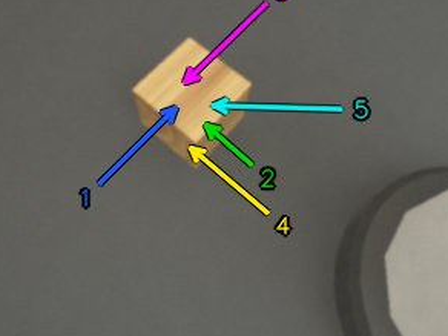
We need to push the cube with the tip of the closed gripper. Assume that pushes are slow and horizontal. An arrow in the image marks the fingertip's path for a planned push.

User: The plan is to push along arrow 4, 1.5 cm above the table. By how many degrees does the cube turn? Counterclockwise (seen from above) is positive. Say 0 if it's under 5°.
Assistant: -21
